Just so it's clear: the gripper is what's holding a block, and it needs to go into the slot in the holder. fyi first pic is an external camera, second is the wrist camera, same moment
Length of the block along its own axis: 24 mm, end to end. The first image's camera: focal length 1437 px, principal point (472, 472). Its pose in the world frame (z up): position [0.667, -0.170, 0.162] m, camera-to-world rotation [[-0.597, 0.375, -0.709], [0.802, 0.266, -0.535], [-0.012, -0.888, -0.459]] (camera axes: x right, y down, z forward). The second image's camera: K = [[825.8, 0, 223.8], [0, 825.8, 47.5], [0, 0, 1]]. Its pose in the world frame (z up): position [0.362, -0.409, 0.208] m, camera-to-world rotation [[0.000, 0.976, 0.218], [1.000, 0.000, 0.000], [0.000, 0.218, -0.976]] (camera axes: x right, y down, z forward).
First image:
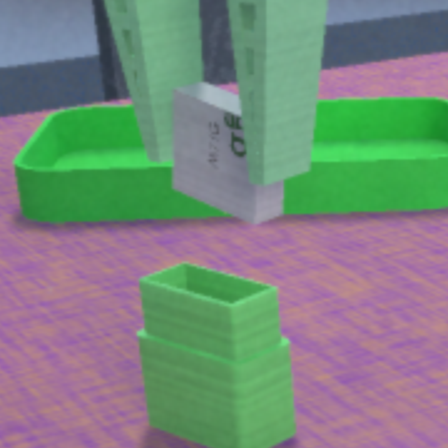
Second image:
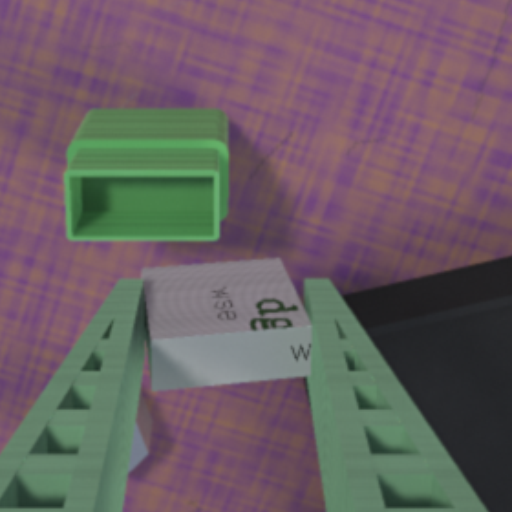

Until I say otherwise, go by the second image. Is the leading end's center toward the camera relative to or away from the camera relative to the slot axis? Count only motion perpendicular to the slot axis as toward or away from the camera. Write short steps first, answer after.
The second image: leading end at (211, 285), slot at (142, 206)
The first image: leading end at (227, 201), slot at (207, 282)
Let g be the gap along the axis, d the offset away from the second image's camera, and s the offset to the right in the second image
s ≈ 16.0 mm
In the second image it looks 11.4 mm out along the axis: 0.41 g + 0.91 d - 0.1 s = 11.4
In the first image it looks 18.3 mm out along the axis: 0.94 g - 0.19 d - 0.27 s = 18.3
Solving: g = 24.7 mm, d = 3.2 mm
Answer: away

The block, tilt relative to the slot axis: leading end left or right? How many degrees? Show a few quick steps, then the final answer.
Leading end at (211, 285)
20 mm back along its center line: (228, 344)
If it were straight, that would be at (209, 345)
The difference has a component of 18.9 px right
At about 6.0 px/mm, that's 18.9 / 6.0 = 3.2 mm
Its tail end leans asin(3.2 / 20) = 9° that way, so its leading end points left
Answer: left, 9°
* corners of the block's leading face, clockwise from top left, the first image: (172, 188), (201, 179), (282, 214), (254, 225)
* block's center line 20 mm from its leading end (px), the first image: (229, 118)
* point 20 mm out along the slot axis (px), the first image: (199, 204)
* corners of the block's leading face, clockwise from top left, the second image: (141, 268), (279, 257), (278, 301), (142, 313)
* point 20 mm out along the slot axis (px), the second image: (132, 248)
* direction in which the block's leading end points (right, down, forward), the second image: [-0.16, -0.22, 0.96]
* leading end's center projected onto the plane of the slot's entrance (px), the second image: (213, 229)
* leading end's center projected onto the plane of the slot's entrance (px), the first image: (236, 301)

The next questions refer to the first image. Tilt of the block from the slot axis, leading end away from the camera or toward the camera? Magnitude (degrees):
away, 7°

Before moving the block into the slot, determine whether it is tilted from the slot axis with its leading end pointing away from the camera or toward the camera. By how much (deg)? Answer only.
away, 7°
